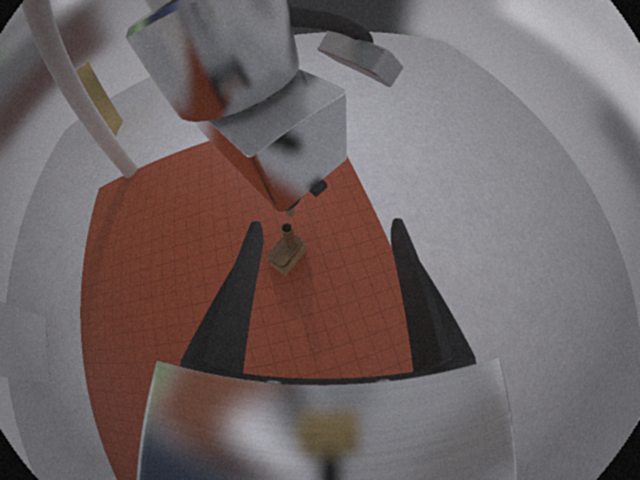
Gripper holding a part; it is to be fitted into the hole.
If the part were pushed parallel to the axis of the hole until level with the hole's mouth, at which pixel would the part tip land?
[292, 222]
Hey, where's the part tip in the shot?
[290, 213]
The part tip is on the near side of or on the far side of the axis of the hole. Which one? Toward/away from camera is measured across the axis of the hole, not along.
Far side
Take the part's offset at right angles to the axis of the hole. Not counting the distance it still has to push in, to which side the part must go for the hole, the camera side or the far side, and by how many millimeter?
To the camera side, 5.0 mm.
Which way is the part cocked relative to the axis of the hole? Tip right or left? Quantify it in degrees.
Unclear from this view: somewhere between 7° left and 39° right. A closer look or another angle would help.
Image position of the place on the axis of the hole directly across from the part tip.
[284, 218]
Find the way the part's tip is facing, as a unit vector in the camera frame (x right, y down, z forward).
[0.08, 0.44, 0.89]
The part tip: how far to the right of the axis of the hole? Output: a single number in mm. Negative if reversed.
8.7
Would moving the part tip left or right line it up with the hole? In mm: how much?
8.7 mm left
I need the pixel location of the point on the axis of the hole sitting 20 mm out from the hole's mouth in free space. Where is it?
[284, 219]
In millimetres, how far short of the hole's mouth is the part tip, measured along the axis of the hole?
Can't tell exactly at this size: about 1 to 30 mm. A closer look would help.
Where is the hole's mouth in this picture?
[286, 227]
